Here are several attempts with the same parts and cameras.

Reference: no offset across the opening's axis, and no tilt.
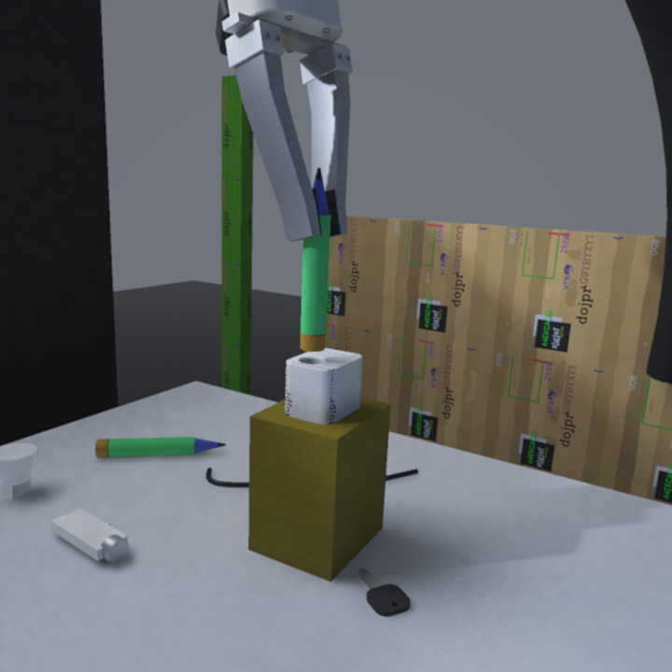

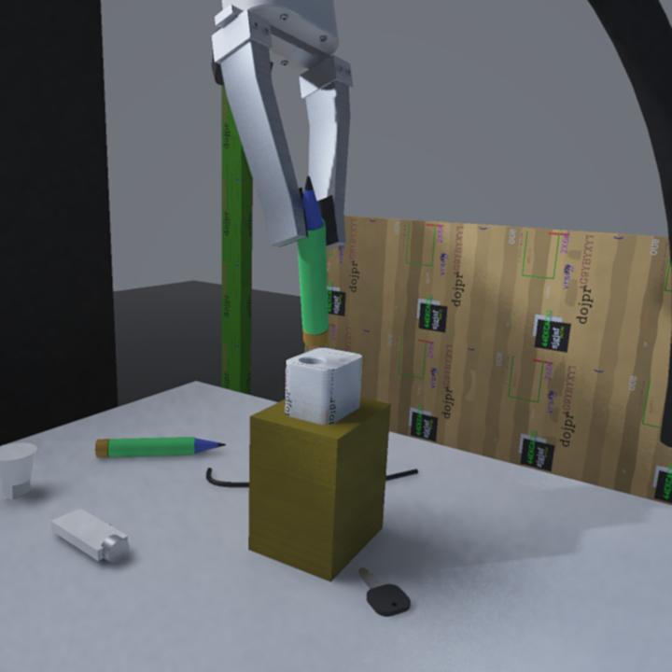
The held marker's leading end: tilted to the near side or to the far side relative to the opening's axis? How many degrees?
far side, 26.6°
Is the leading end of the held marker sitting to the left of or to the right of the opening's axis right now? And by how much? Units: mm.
right, 2 mm
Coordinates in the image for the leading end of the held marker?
(316, 339)
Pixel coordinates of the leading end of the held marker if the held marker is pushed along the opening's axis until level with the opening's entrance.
(315, 359)
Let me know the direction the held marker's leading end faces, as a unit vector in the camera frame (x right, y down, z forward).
[0.02, 0.77, 0.64]

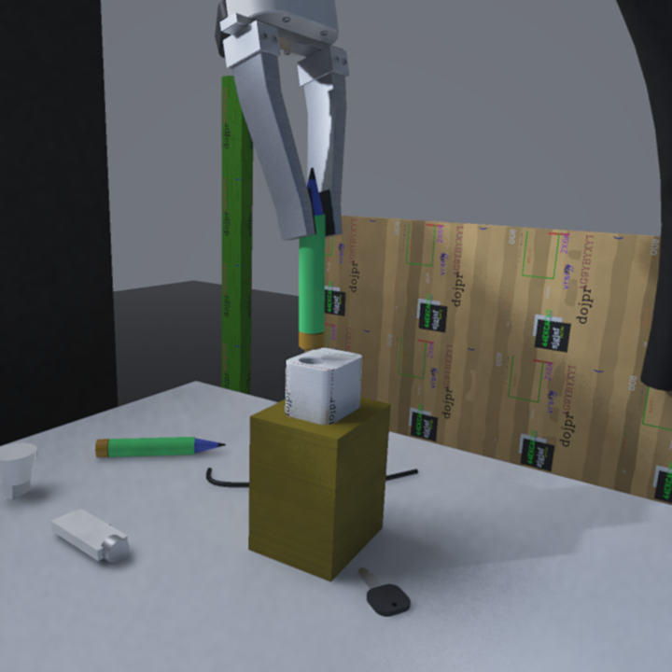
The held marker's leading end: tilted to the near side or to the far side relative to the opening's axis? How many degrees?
far side, 2.0°
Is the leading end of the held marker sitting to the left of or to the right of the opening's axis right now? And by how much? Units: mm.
left, 1 mm
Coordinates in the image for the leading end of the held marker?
(311, 347)
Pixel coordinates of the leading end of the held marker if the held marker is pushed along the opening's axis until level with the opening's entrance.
(311, 358)
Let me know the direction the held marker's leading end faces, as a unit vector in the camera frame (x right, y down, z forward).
[-0.01, 0.96, 0.27]

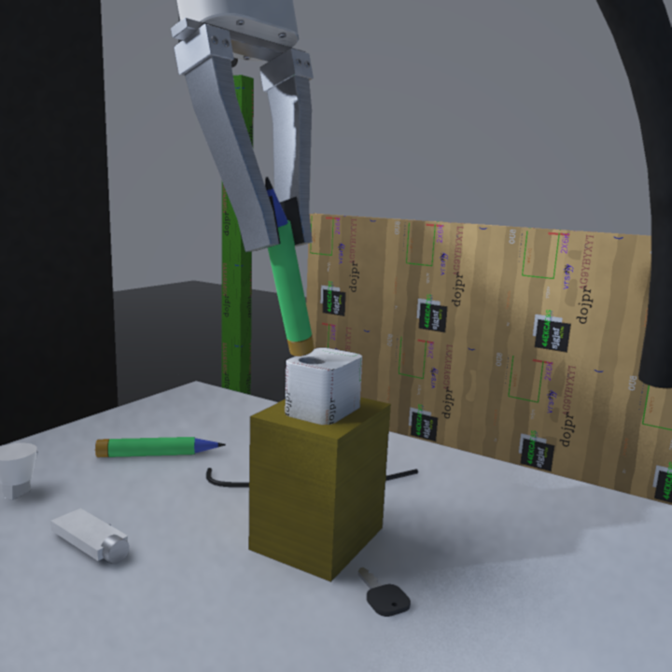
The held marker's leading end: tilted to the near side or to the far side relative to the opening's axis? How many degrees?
far side, 11.9°
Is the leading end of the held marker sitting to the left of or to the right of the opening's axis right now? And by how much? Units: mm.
left, 7 mm
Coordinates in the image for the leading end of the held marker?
(302, 351)
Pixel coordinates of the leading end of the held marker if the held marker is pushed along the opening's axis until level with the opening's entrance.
(302, 358)
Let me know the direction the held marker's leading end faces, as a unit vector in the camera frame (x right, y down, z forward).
[0.16, 0.89, 0.43]

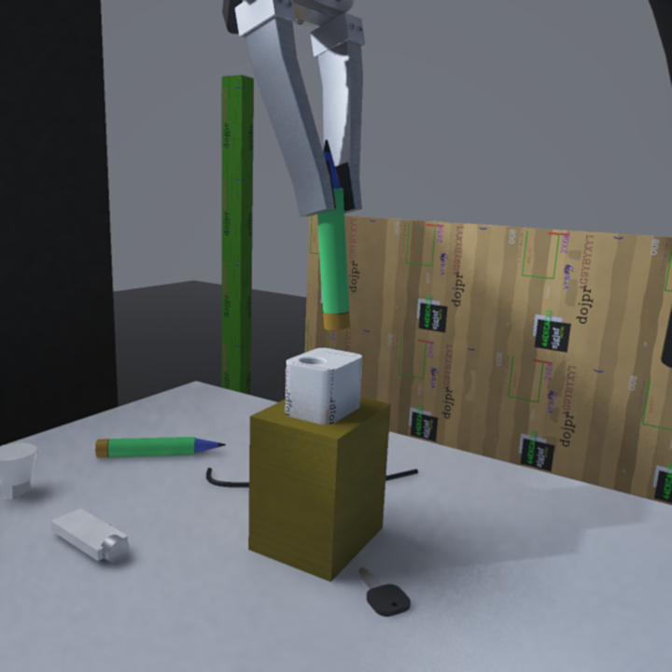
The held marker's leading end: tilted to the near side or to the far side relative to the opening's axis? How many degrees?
near side, 0.3°
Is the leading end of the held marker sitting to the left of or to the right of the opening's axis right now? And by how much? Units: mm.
right, 16 mm
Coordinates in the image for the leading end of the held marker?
(337, 328)
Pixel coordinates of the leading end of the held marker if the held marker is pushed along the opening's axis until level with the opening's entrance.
(335, 364)
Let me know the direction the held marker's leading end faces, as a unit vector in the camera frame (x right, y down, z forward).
[0.06, 0.97, 0.23]

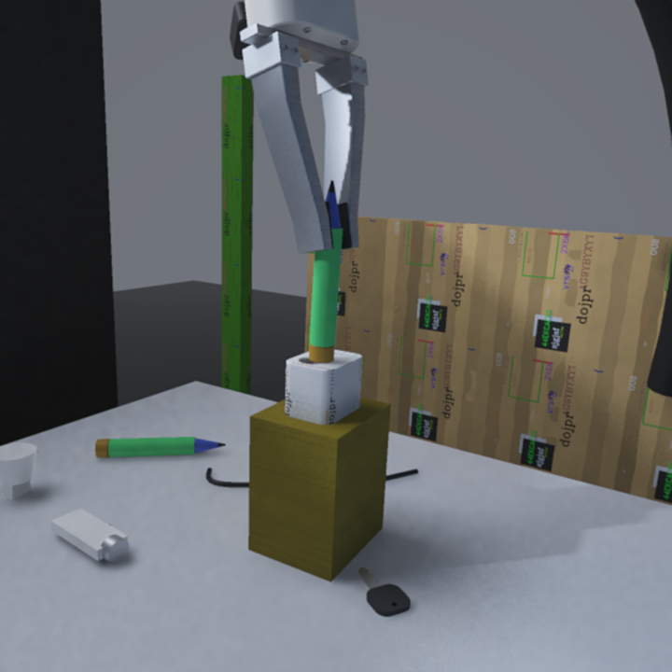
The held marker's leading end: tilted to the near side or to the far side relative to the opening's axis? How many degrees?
far side, 2.2°
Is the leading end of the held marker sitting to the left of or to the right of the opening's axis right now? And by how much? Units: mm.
right, 6 mm
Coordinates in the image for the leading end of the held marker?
(321, 360)
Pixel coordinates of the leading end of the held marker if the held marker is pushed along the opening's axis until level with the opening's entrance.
(321, 360)
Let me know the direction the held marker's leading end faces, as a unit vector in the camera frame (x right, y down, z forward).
[-0.07, 0.96, 0.27]

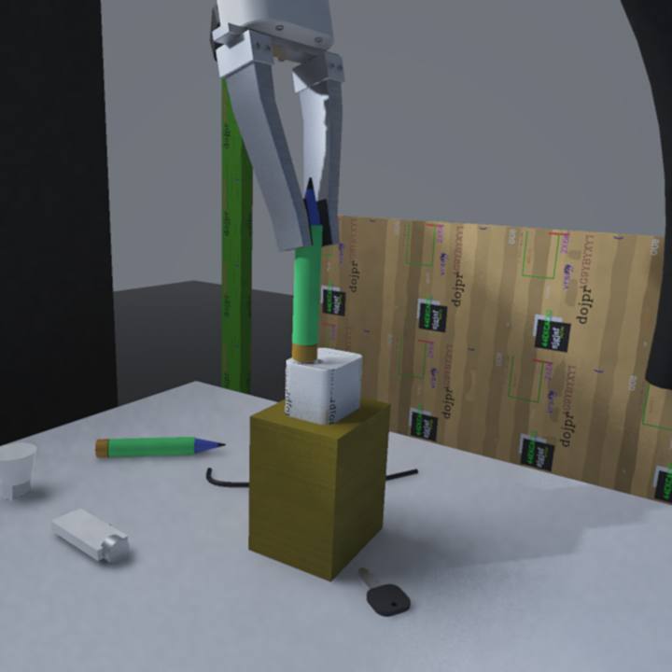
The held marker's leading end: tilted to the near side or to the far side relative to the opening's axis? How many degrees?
near side, 0.3°
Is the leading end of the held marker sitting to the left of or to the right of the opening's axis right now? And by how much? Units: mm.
left, 5 mm
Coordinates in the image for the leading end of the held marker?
(304, 359)
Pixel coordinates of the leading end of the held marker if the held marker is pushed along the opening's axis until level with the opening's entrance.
(304, 361)
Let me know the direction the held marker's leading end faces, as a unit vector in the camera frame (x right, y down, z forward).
[-0.04, 0.97, 0.23]

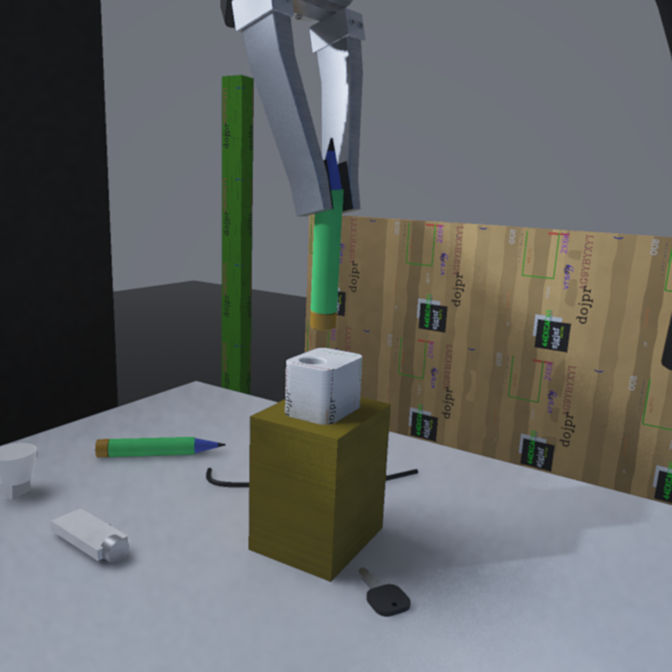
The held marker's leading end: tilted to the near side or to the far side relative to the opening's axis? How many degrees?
far side, 6.7°
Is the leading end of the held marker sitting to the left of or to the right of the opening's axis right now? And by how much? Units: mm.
right, 6 mm
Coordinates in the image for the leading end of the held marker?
(323, 327)
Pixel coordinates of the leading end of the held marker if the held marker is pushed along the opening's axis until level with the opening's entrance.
(321, 363)
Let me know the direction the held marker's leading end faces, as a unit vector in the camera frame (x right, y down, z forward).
[-0.05, 0.94, 0.34]
